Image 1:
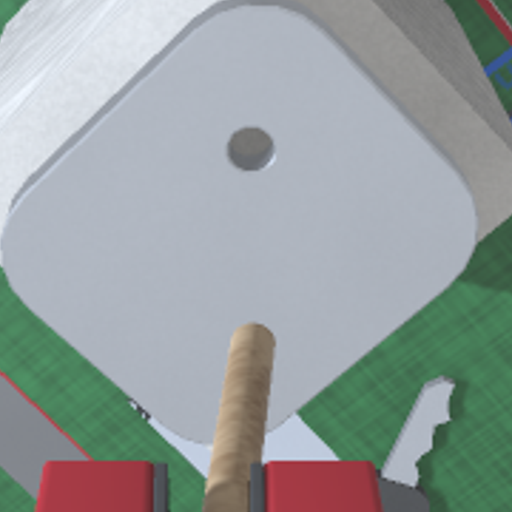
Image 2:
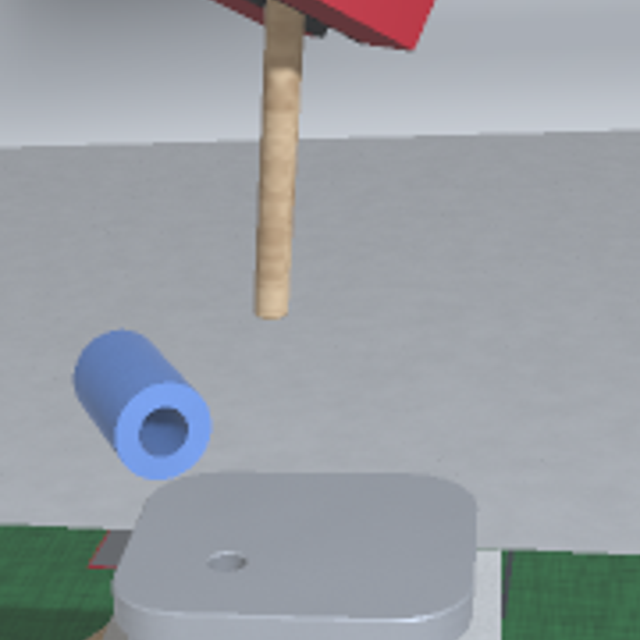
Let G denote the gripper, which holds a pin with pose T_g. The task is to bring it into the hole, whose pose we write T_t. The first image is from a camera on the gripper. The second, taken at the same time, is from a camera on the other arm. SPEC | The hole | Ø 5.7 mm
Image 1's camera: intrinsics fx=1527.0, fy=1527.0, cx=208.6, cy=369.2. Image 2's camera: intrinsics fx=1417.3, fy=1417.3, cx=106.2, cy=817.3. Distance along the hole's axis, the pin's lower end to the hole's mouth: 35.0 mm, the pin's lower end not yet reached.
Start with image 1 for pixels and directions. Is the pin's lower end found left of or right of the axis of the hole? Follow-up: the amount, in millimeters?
1 mm left
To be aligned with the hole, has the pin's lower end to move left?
no
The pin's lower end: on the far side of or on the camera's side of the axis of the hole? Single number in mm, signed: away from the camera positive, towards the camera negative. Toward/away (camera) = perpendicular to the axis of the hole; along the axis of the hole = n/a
9
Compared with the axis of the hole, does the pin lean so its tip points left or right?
right
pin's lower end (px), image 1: x=253, y=341
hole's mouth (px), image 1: x=251, y=150
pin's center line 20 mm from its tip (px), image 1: x=239, y=438
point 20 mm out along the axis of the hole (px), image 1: x=255, y=212
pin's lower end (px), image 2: x=270, y=313
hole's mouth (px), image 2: x=227, y=561
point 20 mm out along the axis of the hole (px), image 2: x=222, y=435
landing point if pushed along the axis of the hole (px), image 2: x=274, y=544
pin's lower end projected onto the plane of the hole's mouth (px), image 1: x=246, y=215
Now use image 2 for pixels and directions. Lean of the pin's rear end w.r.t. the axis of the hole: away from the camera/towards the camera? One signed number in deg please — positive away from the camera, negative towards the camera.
-4
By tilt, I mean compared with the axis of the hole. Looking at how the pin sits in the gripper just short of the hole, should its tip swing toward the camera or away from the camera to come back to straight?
Its tip should swing 4° toward the camera.
